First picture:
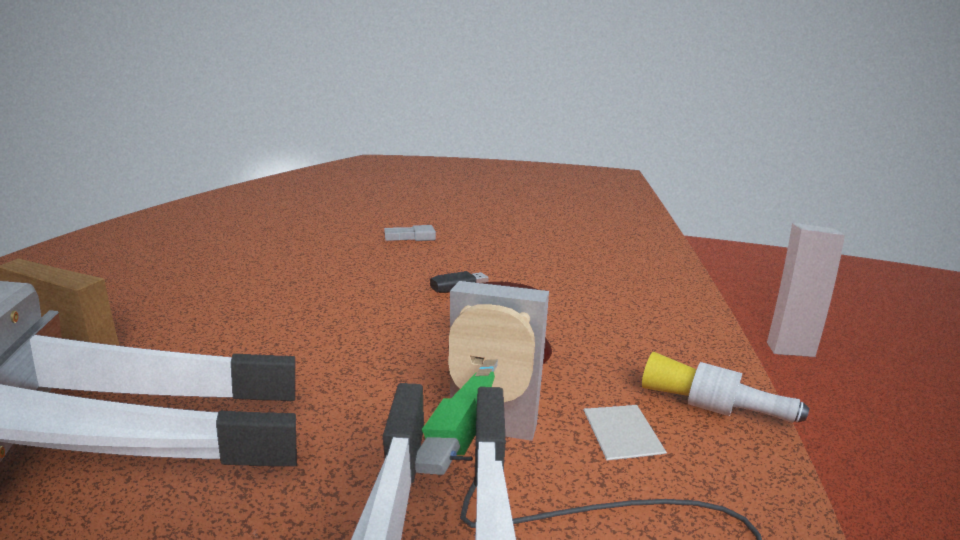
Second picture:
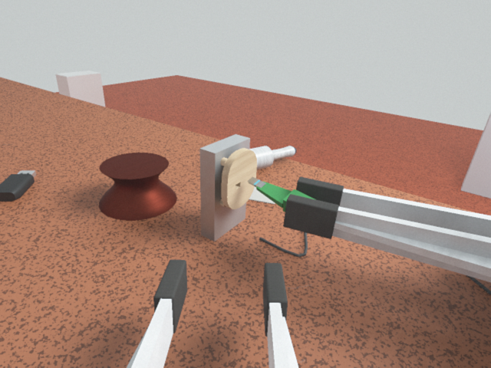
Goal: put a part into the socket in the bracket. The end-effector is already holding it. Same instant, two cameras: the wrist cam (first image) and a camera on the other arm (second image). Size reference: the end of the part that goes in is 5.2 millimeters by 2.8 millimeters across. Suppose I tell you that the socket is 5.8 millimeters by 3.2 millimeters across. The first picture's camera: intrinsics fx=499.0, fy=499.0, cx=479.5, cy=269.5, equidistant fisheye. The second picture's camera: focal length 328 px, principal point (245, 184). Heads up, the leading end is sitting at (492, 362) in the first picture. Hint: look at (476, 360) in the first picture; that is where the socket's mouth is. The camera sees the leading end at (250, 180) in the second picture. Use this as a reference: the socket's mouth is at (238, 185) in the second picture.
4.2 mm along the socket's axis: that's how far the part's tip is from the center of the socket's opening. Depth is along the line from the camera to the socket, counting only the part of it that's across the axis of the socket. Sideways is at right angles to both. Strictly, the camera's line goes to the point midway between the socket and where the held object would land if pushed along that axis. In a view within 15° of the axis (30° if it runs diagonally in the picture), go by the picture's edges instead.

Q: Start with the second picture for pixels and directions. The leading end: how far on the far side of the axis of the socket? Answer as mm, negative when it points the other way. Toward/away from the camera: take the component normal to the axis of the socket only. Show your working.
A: The second picture: leading end at (250, 180), socket at (238, 185)
The first picture: leading end at (492, 362), socket at (476, 360)
Let g be the gap along the axis, d the offset away from the second picture's camera, and s the offset downward in the second picture
s ≈ -5.9 mm
In the second picture it looks 6.0 mm out along the axis: 0.86 g + 0.51 d + 0.01 s = 6.0
In the first picture it looks 5.4 mm across the axis (right is positive): 0.99 d - 0.13 s = 5.4
Solving: g = 4.3 mm, d = 4.7 mm
Answer: 4.7
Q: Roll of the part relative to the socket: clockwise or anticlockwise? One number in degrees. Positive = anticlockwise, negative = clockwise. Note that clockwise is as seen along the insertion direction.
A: 16
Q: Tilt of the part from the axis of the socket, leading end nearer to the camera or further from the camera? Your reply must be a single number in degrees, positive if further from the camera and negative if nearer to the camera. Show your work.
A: If it were straight, the part would be seen about 61° from end-on
It's seen about 60° from end-on
Its tail end leans 61 - 60 = 1° nearer to the camera, so its leading end points further from the camera
Answer: 1
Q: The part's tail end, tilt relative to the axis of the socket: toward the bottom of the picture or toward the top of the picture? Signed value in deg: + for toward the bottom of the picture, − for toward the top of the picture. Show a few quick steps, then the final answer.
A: Leading end at (250, 180)
20 mm back along its center line: (274, 193)
If it were straight, that would be at (276, 189)
The difference has a component of 3.8 px toward the bottom of the picture
At about 1.62 px/mm, that's 3.8 / 1.62 = 2.3 mm
Its tail end leans asin(2.3 / 20) = 7° that way, so its leading end points toward the top of the picture
Answer: 7
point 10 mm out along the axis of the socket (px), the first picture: (469, 373)
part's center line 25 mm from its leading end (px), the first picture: (468, 401)
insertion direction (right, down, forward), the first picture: [0.25, -0.30, 0.92]
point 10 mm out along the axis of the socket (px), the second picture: (251, 190)
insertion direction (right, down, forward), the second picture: [-0.82, -0.30, 0.49]
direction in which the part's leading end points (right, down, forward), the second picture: [-0.76, -0.40, 0.51]
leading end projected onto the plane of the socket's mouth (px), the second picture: (244, 178)
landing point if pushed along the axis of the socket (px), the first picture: (495, 357)
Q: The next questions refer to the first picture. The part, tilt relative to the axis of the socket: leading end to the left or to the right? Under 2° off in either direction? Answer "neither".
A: right
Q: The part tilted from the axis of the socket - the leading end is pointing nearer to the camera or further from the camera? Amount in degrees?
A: nearer, 6°
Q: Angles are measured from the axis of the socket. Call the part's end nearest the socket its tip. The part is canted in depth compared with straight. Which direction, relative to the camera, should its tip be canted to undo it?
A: Away from the camera
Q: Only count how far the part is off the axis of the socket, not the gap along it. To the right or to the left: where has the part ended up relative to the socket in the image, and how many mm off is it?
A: To the right, 5.6 mm
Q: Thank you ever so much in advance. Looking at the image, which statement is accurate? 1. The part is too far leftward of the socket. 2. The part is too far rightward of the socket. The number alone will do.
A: 2
